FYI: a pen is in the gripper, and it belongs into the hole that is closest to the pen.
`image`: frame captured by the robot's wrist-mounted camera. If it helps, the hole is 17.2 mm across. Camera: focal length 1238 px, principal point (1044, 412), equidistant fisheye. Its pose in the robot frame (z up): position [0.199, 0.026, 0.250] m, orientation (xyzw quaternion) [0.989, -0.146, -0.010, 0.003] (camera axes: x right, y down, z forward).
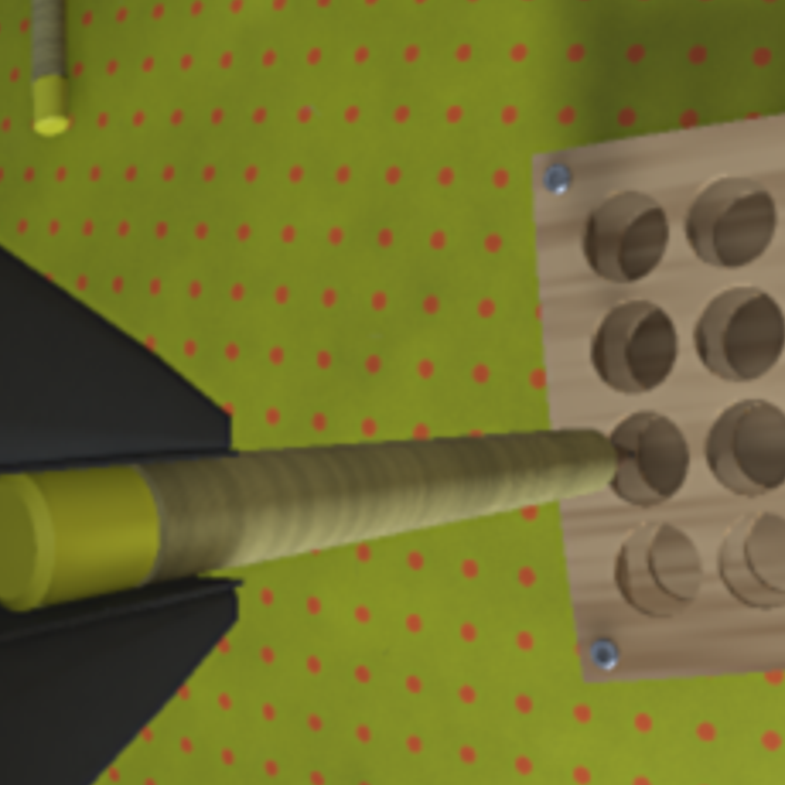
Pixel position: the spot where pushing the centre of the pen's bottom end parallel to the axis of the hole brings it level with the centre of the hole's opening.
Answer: (644, 452)
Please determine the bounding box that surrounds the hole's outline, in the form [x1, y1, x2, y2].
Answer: [600, 410, 689, 506]
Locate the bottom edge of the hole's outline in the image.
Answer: (650, 505)
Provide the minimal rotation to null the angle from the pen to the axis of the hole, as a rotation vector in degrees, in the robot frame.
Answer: [0, 0, 0]
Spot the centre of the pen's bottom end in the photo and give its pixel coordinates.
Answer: (632, 454)
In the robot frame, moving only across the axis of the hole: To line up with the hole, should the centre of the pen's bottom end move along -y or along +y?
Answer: -y
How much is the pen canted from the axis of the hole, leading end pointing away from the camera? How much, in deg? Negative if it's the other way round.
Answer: 0
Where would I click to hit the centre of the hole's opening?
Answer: (644, 458)
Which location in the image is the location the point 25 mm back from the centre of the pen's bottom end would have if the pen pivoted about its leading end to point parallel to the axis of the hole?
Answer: (578, 460)
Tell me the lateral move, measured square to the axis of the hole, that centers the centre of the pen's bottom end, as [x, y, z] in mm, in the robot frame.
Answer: [-0.3, -1.0, 0.0]
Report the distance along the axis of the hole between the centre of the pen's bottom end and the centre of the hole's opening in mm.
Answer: 6.3 mm
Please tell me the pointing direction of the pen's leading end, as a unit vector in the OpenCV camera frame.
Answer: [0.02, -0.01, 1.00]
